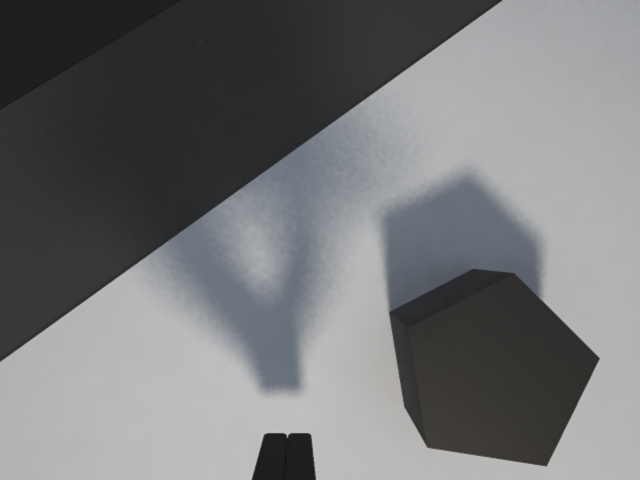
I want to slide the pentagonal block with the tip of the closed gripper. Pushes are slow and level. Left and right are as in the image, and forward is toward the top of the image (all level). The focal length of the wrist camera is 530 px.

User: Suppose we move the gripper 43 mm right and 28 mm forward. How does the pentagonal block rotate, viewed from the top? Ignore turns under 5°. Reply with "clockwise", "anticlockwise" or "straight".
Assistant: clockwise

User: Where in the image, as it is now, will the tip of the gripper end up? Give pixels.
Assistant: (429, 366)

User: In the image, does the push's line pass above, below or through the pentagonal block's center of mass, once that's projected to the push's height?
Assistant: Above it

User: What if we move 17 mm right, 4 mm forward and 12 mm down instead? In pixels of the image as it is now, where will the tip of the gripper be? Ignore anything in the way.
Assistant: (342, 432)

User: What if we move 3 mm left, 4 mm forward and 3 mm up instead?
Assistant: (278, 448)
